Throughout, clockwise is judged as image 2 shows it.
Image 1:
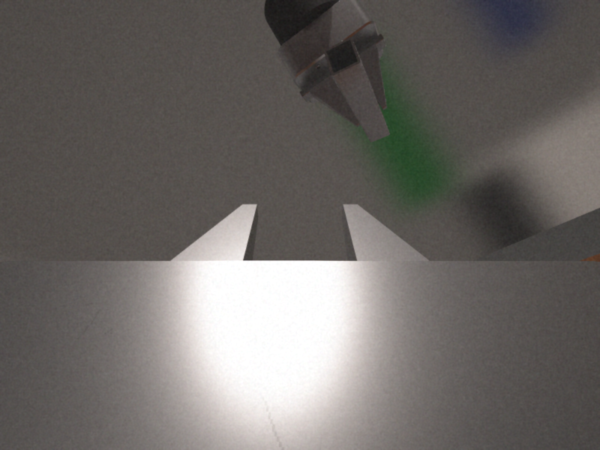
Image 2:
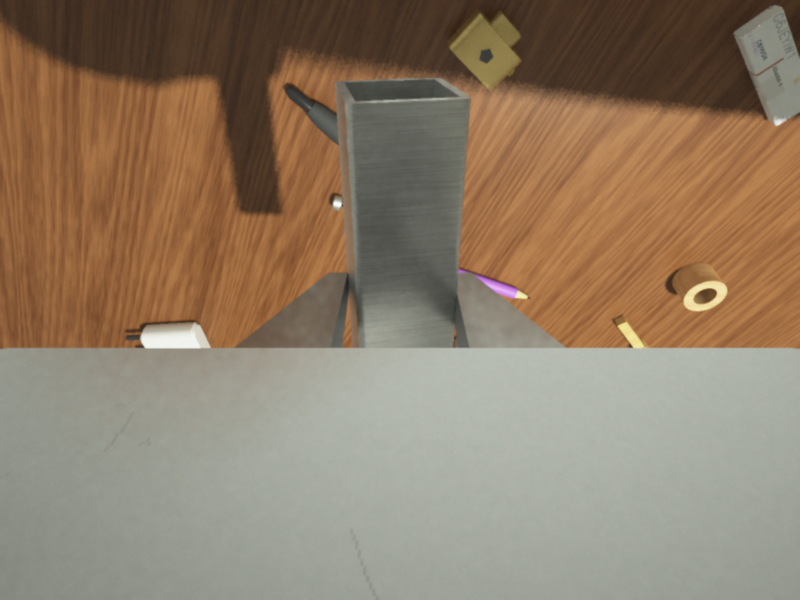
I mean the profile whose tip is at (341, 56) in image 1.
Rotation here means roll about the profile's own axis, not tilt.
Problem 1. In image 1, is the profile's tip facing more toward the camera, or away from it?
Toward
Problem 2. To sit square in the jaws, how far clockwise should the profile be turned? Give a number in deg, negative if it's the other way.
11
